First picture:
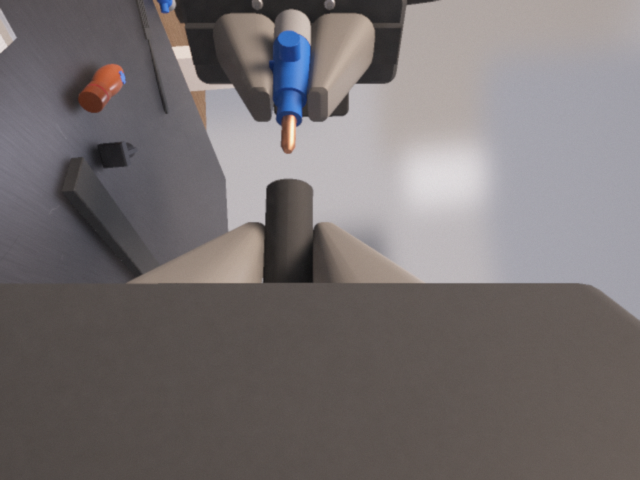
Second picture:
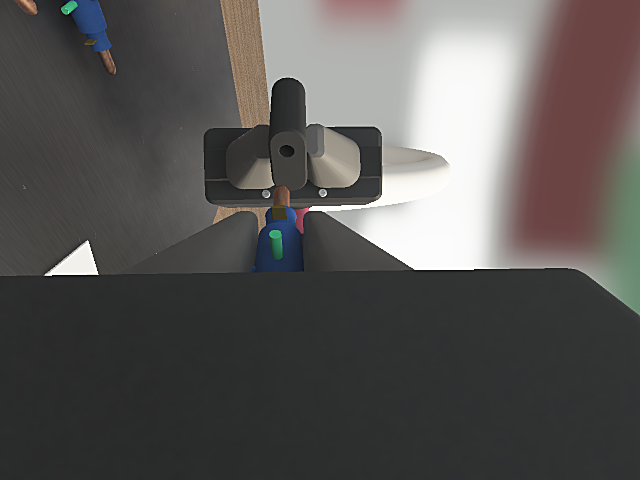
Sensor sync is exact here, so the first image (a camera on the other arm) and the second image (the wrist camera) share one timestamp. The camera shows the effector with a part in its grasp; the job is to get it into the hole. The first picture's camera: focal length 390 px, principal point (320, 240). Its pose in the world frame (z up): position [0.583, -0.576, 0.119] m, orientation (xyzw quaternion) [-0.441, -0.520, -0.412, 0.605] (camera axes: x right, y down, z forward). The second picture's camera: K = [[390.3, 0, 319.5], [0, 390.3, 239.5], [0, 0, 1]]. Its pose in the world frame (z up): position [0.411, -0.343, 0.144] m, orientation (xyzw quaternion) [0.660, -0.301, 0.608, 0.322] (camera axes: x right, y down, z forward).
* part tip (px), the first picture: (287, 151)
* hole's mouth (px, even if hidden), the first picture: (290, 204)
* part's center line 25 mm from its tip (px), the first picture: (289, 98)
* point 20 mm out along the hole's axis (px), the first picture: (291, 154)
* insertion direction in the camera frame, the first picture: [0.00, 0.96, -0.27]
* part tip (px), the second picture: (281, 188)
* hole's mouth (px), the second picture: (286, 151)
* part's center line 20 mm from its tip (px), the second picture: (280, 227)
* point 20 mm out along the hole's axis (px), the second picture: (285, 187)
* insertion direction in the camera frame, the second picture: [-0.04, -0.79, 0.61]
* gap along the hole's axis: 21 mm
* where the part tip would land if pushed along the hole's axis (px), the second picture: (282, 150)
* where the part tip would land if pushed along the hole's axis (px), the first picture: (286, 204)
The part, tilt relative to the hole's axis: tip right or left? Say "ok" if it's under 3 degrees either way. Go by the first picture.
ok
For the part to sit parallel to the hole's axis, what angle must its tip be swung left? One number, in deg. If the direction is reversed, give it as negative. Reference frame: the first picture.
-1
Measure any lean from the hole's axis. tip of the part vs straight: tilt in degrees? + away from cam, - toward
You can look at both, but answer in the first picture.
-6°
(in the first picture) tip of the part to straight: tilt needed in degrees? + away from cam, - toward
+6°
